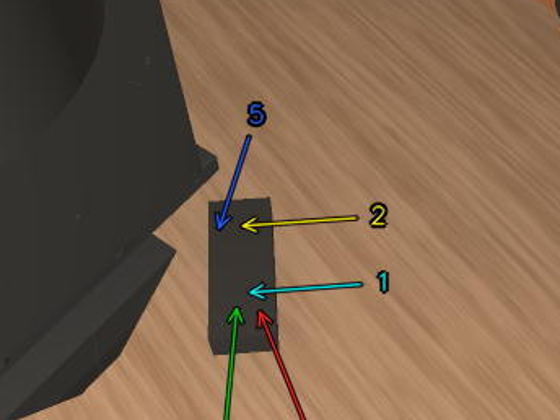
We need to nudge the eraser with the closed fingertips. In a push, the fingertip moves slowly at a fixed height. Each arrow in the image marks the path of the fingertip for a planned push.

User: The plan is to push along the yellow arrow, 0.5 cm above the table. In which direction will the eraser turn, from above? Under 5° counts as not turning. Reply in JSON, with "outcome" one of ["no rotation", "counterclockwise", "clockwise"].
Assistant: {"outcome": "counterclockwise"}
